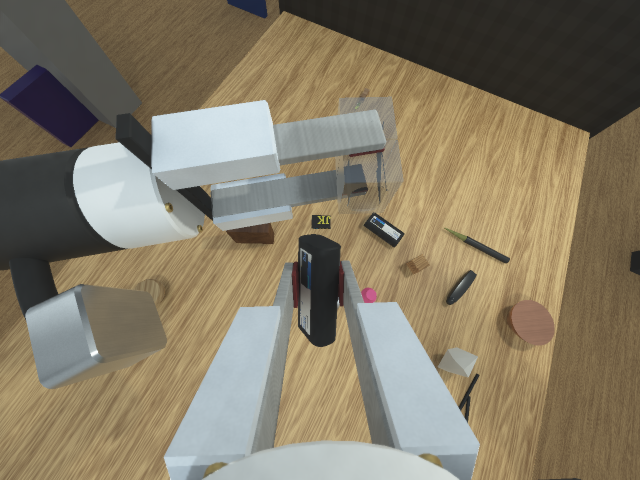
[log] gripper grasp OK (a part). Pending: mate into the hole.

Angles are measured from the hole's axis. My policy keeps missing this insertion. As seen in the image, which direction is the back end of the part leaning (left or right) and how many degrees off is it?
Left, 7 degrees
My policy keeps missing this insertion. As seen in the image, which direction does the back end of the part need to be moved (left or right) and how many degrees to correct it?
Right, 7 degrees
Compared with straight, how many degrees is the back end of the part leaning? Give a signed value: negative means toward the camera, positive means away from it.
+33°
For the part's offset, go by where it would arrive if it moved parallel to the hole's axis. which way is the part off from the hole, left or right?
left
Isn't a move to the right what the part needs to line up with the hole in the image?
Yes
